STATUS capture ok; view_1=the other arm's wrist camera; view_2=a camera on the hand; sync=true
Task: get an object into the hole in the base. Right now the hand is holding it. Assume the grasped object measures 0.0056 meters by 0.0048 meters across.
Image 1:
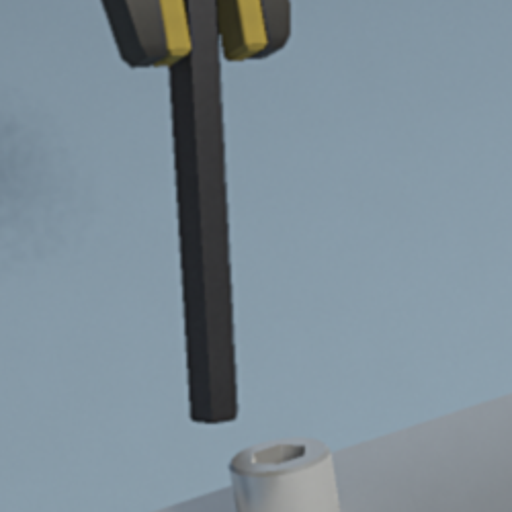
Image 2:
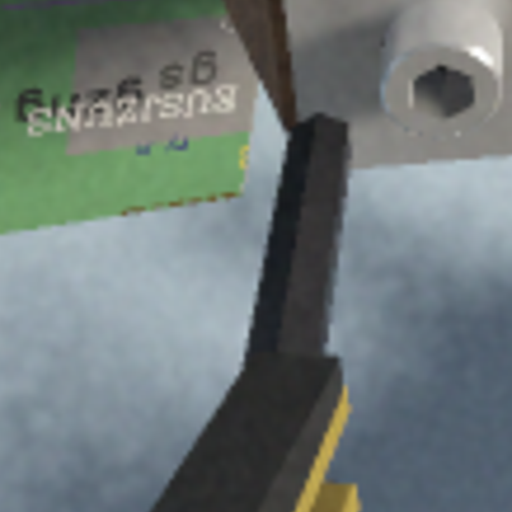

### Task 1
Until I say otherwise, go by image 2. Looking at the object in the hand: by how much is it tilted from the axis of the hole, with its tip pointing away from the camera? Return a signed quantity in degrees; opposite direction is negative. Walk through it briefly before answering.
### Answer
Tip at (321, 138)
20 mm back along its center line: (296, 290)
If it were straight, that would be at (298, 319)
The difference has a component of 27.3 px towards the camera
At about 10.33 px/mm, that's 27.3 / 10.33 = 2.6 mm
Its rear end leans asin(2.6 / 20) = 7° that way, so its tip points away from the camera
=> 7
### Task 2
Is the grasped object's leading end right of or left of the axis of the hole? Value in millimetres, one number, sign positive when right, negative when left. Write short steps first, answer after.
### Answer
Tip at (321, 138), hole at (442, 93)
Gap along the axis ≈ 2.2 mm
Pushed straight in, it lands at (323, 121)
Its miss has a component of 116.5 px left
Scale that way ≈ 12.0 px/mm
Offset = 116.5 / 12.0 = 9.7 mm
=> -9.7
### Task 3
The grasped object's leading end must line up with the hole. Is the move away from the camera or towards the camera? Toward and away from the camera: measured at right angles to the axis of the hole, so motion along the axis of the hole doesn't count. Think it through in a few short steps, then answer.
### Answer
Image 2: tip at (321, 138), hole at (442, 93)
Image 1: tip at (214, 418), hole at (278, 454)
Let g be the gap along the axis, d the offset away from image 2's camera, and s the offset to the right in image 2
s ≈ -9.7 mm
In image 2 it looks 3.5 mm out along the axis: 0.62 g + 0.78 d + 0.04 s = 3.5
In image 1 it looks 4.8 mm out along the axis: 0.95 g - 0.1 d - 0.31 s = 4.8
Solving: g = 2.2 mm, d = 3.2 mm
=> Towards
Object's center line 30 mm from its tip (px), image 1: (197, 122)
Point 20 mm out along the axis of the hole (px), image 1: (245, 257)
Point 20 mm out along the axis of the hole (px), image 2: (438, 262)
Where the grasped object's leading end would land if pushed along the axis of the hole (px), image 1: (218, 438)
